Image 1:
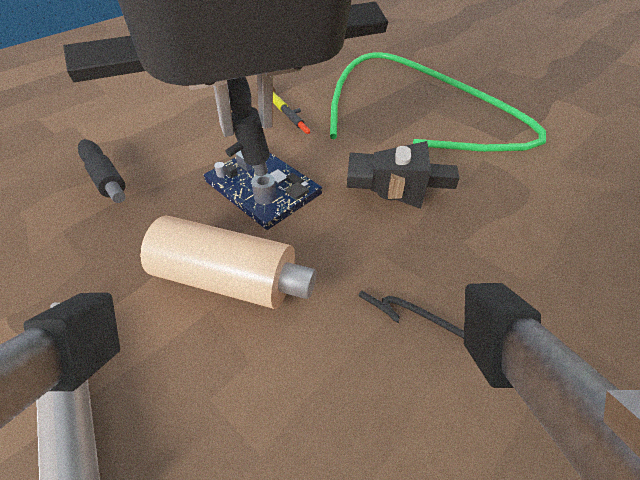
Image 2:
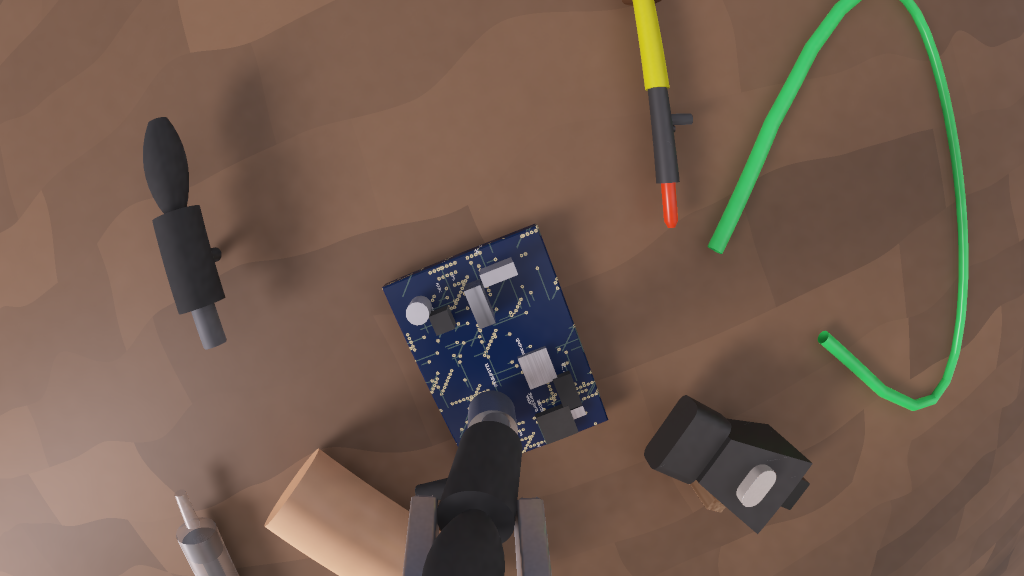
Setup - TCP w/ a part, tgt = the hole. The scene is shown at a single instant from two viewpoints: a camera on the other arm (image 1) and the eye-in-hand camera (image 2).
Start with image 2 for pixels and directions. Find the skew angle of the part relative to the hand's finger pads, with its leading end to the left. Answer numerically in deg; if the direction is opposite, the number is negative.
-8
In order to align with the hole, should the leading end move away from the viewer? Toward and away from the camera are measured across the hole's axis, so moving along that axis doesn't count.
yes
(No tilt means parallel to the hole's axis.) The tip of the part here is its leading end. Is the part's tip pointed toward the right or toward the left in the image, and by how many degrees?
Toward the right, 8°
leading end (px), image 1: (261,172)
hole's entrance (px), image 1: (263,180)
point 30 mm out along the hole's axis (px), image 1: (257,136)
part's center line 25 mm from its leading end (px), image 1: (250,137)
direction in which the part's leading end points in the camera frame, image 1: [0.12, 0.61, 0.78]
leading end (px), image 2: (496,424)
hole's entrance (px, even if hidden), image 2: (492,432)
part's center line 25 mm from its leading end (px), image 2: (484,479)
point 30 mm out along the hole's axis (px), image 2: (496,499)
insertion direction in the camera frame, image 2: [-0.07, -0.20, 0.98]
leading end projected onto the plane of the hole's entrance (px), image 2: (495,419)
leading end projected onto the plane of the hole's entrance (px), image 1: (262,176)
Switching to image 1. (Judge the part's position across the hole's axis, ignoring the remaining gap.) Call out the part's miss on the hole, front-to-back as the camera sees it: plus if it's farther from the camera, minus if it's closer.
+4.2 mm
